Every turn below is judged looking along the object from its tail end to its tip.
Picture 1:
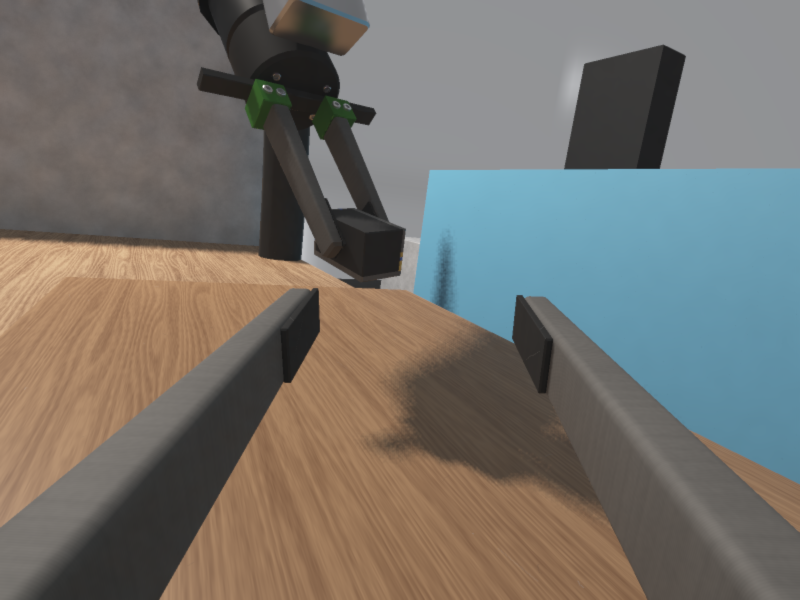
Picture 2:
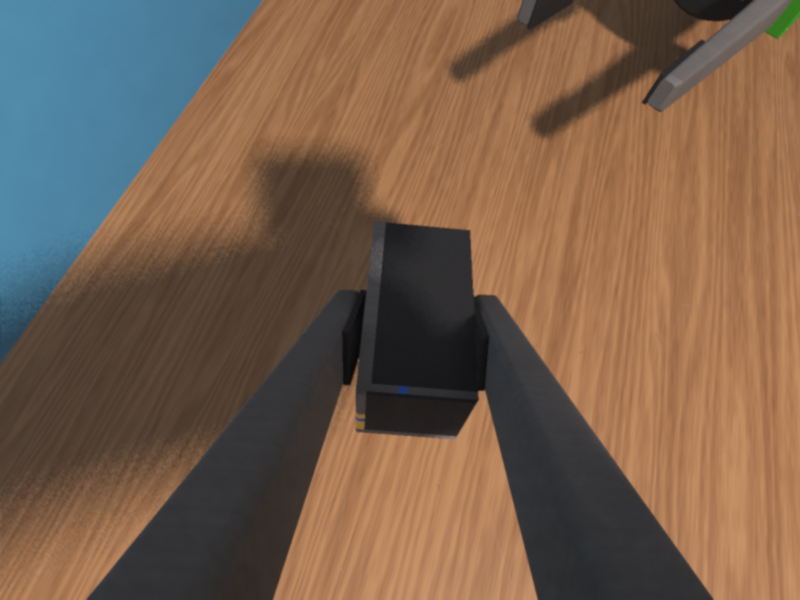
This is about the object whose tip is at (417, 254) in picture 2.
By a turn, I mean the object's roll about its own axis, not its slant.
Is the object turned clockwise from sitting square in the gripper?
yes

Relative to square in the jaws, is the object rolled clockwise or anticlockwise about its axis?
clockwise
